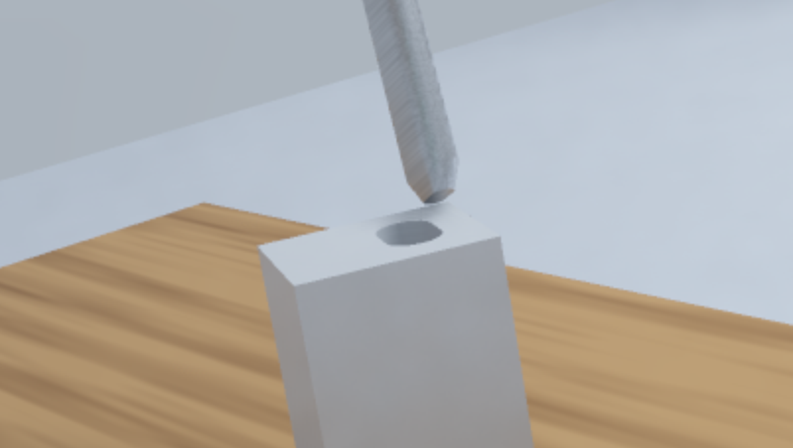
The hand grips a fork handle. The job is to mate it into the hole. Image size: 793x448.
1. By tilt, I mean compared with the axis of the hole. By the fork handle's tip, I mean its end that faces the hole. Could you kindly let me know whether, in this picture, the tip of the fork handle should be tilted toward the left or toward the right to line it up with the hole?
The tip should be tilted toward the left.
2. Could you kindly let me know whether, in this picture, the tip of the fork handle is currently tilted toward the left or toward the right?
The tip is tilted toward the right.
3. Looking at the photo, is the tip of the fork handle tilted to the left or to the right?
To the right.
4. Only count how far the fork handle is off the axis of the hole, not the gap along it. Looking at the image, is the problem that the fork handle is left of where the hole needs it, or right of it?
It's right of it.
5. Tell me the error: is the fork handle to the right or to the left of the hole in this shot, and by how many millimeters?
To the right, 5.2 millimeters
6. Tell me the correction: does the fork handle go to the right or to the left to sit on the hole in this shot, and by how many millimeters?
To the left, 5.2 millimeters
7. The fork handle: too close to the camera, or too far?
Too far
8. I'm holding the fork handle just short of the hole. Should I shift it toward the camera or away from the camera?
I should shift it toward the camera.
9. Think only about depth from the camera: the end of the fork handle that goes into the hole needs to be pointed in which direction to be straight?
Away from the camera
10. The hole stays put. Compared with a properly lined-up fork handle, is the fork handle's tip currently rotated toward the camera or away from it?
The tip is rotated 30° toward the camera.
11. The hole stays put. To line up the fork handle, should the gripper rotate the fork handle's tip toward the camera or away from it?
Rotate the tip 30° away from the camera.
